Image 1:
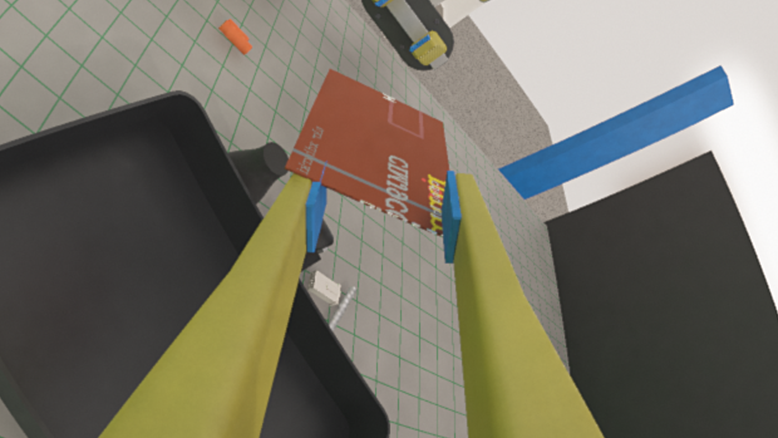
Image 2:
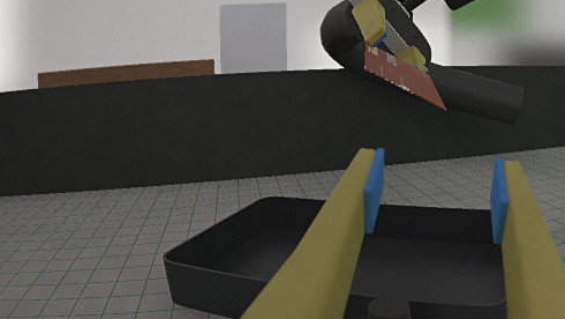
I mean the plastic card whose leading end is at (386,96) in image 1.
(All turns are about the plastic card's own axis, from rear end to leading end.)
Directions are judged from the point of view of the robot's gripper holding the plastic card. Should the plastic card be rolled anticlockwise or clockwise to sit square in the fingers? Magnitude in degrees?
22° anticlockwise
